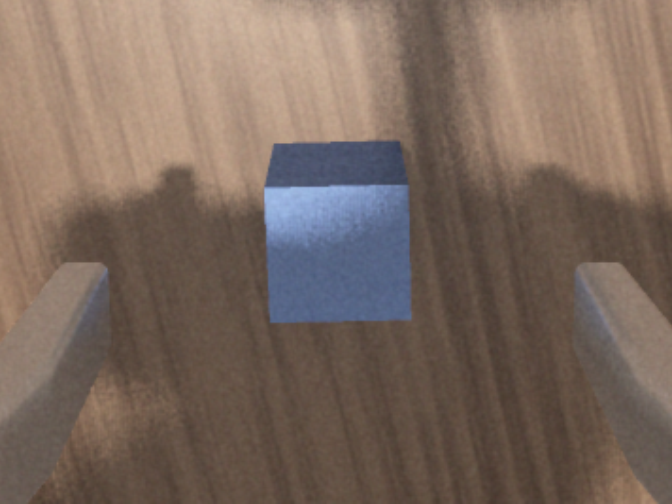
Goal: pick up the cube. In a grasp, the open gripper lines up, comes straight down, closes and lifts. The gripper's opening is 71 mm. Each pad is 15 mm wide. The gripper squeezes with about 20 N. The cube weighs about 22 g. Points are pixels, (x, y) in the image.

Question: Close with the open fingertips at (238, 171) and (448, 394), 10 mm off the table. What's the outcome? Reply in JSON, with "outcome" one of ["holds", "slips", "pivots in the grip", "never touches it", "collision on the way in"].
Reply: {"outcome": "slips"}
